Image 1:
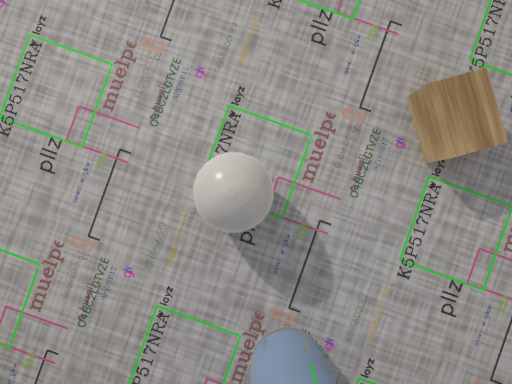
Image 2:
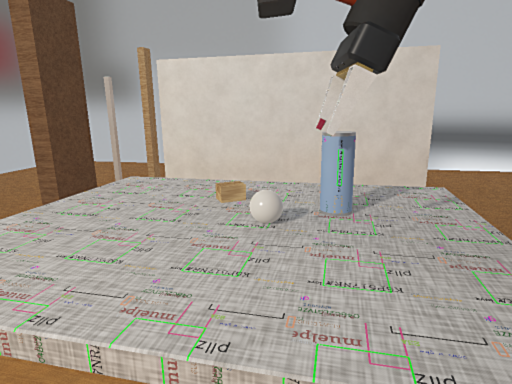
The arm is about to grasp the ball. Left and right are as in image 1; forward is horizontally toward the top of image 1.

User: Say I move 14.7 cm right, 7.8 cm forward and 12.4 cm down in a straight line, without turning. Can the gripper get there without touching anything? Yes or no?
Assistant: No
